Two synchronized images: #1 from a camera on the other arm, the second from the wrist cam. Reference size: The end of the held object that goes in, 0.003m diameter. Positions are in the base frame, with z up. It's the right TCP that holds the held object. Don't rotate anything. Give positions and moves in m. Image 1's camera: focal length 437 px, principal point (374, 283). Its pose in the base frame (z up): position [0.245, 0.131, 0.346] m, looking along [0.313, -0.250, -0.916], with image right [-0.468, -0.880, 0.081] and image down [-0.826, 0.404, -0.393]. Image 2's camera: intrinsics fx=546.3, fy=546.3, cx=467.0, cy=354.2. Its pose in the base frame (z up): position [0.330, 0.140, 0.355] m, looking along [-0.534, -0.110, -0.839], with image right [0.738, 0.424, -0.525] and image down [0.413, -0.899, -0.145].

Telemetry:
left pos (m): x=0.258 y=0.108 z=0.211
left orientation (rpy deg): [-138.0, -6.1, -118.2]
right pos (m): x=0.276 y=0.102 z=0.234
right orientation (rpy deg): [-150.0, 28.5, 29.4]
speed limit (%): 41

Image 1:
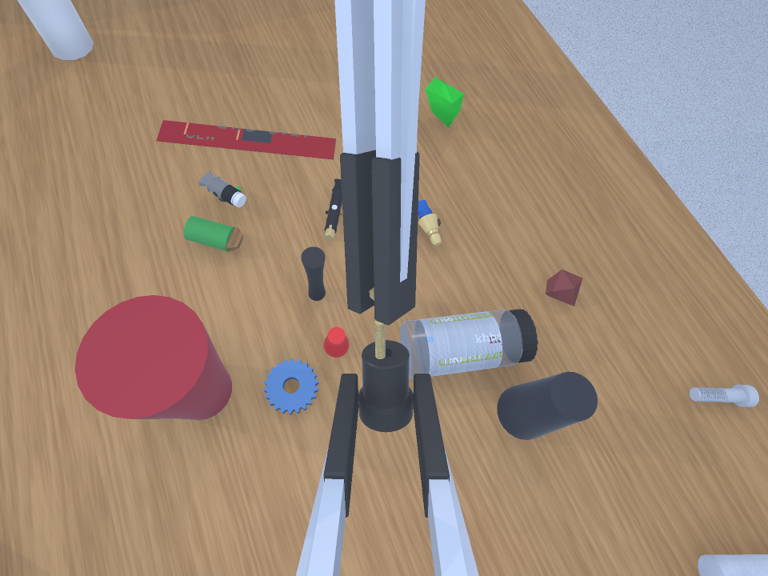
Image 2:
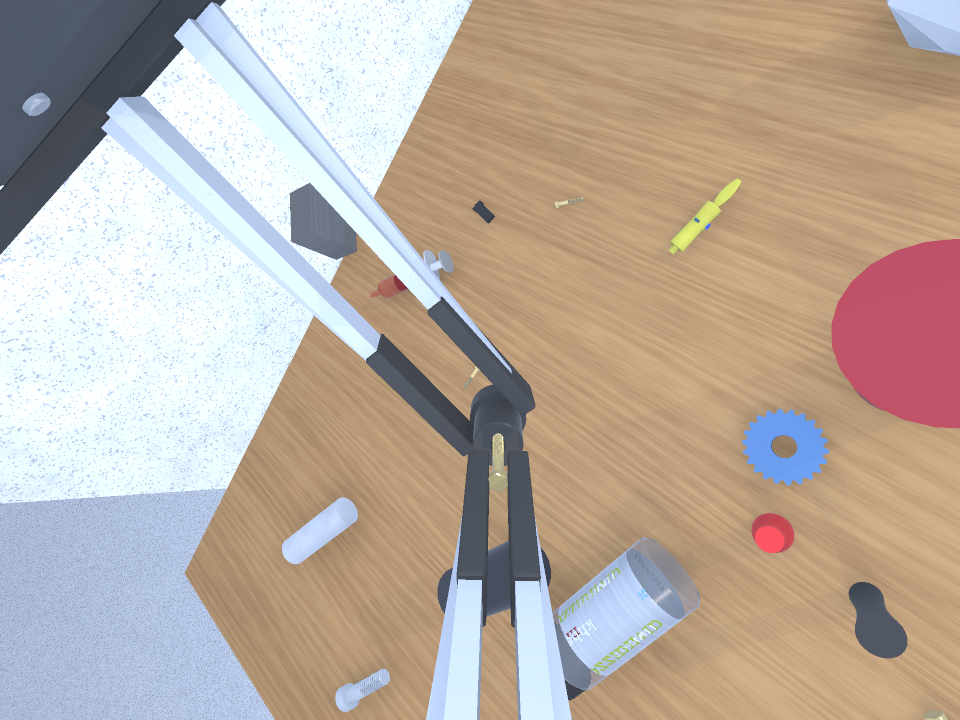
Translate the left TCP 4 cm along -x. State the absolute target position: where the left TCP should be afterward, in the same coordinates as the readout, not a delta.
x=0.218 y=0.108 z=0.211
